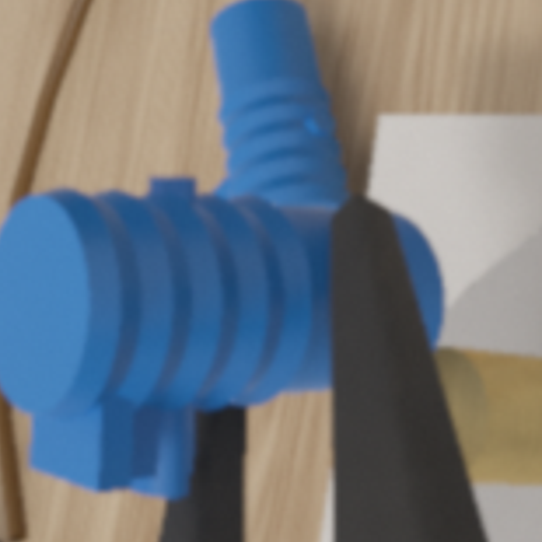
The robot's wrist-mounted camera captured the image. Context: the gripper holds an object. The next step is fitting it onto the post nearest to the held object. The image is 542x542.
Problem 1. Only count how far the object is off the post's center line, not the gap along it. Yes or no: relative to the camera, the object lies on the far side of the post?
Yes
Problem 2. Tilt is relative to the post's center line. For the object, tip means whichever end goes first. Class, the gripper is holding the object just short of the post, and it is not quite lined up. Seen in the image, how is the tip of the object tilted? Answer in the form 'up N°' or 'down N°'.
up 7°
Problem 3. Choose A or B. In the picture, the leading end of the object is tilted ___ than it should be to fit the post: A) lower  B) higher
B
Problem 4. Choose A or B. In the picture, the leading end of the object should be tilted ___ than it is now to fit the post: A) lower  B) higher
A
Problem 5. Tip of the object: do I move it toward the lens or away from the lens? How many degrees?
Toward the lens, 3°
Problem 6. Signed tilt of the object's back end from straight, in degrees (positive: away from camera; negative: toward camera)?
-3°
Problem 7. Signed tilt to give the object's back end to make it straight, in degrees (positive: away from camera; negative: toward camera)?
+3°
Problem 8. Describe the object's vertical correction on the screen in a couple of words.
Move it down
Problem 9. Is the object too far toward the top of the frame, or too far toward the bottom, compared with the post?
Too far toward the top
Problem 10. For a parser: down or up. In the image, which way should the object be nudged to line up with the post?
down
